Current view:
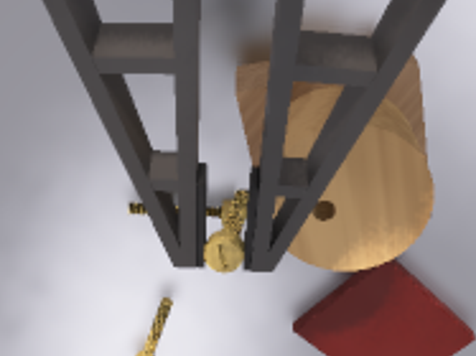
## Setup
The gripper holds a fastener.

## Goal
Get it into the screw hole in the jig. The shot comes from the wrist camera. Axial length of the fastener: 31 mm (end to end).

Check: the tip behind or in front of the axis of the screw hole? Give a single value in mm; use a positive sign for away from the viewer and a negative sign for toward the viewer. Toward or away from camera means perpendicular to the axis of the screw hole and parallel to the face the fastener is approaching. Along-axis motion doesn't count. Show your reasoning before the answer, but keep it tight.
Tip at [243, 196], screw hole at [324, 210]
Gap along the axis ≈ 0.5 mm
Pushed straight in, it lands at [243, 195]
Its miss has a component of 20.7 px toward the viewer
Scale that way ≈ 3.71 px/mm
Offset = 20.7 / 3.71 = 5.6 mm
Final answer: -5.6
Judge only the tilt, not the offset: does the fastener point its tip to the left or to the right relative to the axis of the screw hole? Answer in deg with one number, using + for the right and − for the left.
6
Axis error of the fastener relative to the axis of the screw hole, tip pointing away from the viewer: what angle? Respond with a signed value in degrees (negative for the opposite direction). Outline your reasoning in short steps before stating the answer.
Tip at [243, 196]
30 mm back along its center line: [223, 253]
If it were straight, that would be at [242, 275]
The difference has a component of 21.3 px toward the viewer
At about 4.23 px/mm, that's 21.3 / 4.23 = 5.0 mm
Its tail end leans asin(5.0 / 30) = 10° that way, so its tip points away from the viewer
Final answer: 10
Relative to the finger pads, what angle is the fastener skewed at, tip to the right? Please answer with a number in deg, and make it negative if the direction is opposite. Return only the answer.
7
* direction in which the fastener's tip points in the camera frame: [0.14, -0.56, 0.82]
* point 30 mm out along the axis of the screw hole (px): [336, 290]
